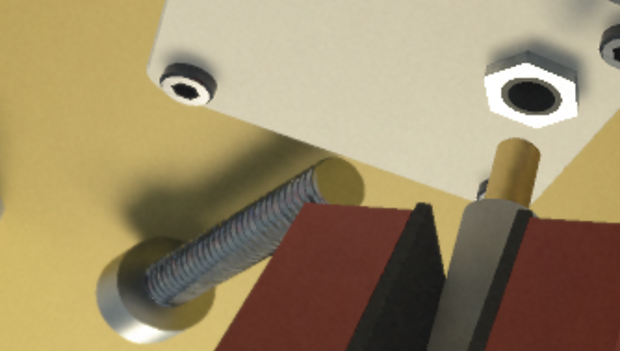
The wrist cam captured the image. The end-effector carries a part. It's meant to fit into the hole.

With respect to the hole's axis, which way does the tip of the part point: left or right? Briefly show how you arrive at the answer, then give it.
Tip at [520, 146]
20 mm back along its center line: [486, 287]
If it were straight, that would be at [493, 287]
The difference has a component of 7.0 px left
At about 8.91 px/mm, that's 7.0 / 8.91 = 0.8 mm
Its rear end leans asin(0.8 / 20) = 2° that way, so its tip points right
Answer: Right
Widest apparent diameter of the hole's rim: 48 px
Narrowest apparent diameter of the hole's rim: 29 px
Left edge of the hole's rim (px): [507, 92]
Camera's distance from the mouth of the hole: 13.8 cm

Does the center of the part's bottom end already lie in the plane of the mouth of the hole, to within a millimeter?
No
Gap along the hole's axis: 8.2 mm
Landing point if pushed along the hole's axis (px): [529, 96]
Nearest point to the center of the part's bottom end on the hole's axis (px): [522, 147]
